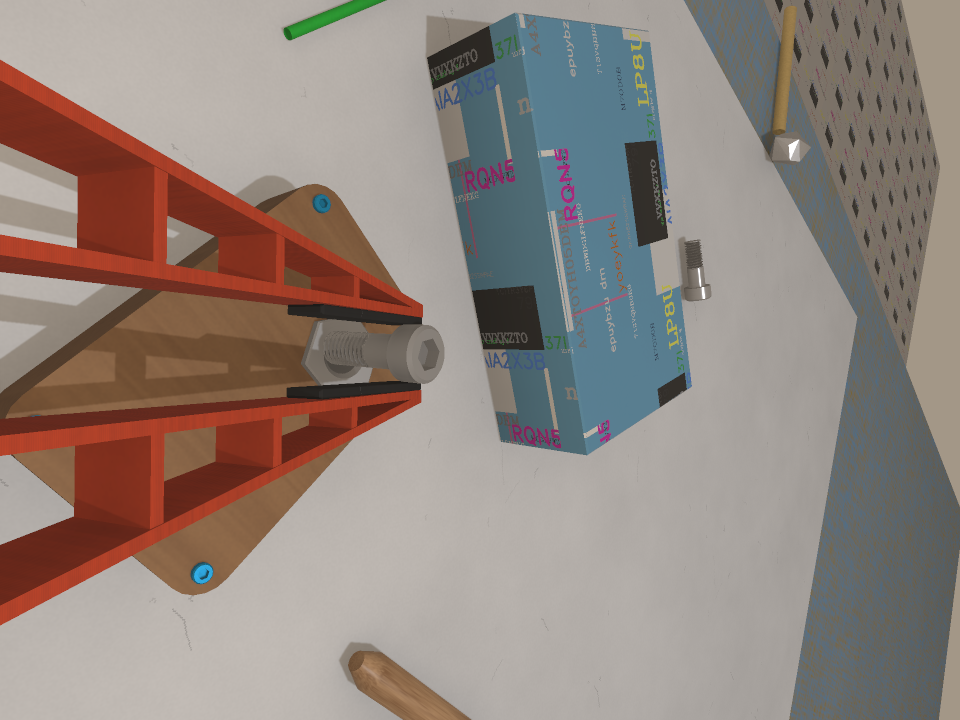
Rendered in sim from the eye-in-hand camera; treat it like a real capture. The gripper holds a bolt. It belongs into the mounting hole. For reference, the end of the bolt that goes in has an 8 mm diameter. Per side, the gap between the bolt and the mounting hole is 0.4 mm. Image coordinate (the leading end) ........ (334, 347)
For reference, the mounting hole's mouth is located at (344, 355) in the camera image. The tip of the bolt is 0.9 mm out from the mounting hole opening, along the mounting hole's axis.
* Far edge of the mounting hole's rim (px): (360, 355)
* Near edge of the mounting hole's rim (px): (328, 355)
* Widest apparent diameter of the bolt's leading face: 33 px
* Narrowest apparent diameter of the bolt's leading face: 25 px
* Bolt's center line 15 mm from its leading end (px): (382, 351)
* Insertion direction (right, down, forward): [-0.70, -0.02, 0.72]
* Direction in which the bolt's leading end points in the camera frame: [-0.83, -0.07, 0.56]
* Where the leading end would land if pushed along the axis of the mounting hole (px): (332, 347)
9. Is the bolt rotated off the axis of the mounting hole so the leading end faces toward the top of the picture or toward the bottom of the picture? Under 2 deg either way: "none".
Up
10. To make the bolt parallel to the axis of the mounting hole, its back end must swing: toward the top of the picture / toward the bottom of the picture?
Up
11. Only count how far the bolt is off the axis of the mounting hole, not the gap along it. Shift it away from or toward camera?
Away
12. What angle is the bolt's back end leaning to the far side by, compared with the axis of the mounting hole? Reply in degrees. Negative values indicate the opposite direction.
+11.5
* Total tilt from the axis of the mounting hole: 11.8 deg
